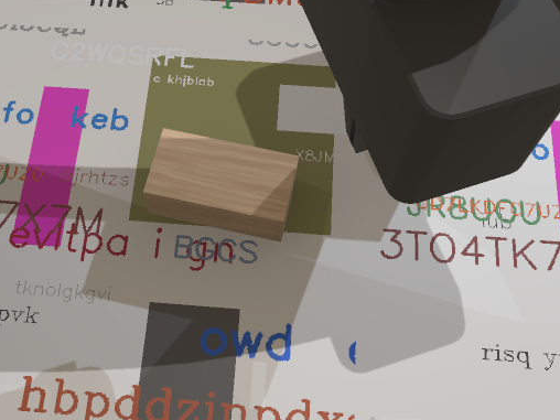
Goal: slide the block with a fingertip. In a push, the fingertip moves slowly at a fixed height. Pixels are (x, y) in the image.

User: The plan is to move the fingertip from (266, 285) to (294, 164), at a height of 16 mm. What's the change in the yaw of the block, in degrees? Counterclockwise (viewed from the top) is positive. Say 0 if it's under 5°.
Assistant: 50

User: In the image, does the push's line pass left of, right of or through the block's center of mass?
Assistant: Right of it

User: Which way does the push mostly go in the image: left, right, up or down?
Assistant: up
